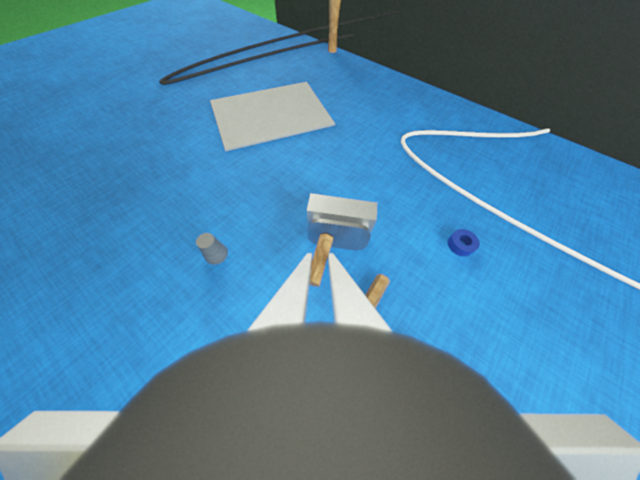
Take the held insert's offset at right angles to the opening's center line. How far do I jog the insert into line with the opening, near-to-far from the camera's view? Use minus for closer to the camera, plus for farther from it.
+9.8 mm
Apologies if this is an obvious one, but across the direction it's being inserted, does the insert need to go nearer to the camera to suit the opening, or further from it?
further
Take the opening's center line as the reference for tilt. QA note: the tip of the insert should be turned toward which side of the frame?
Left
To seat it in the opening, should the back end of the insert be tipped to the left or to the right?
right
